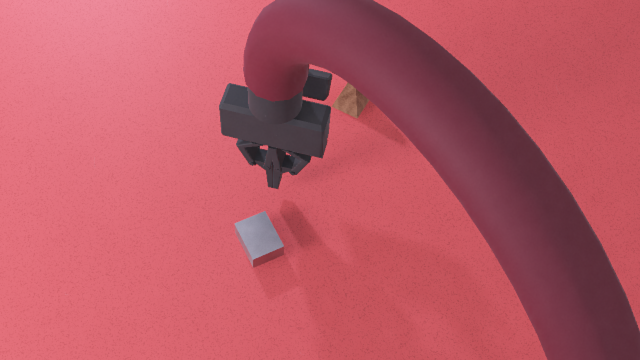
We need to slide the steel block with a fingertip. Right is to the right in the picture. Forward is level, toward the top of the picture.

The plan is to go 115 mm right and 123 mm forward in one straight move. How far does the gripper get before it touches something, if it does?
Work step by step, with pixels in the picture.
Path of the gripper's tip: [274, 182] to [384, 87]
Height above the table: 14 mm to 14 mm
After 121 mm, a finger hits the wooden pyramid at [356, 106].
Answer: About 121 mm
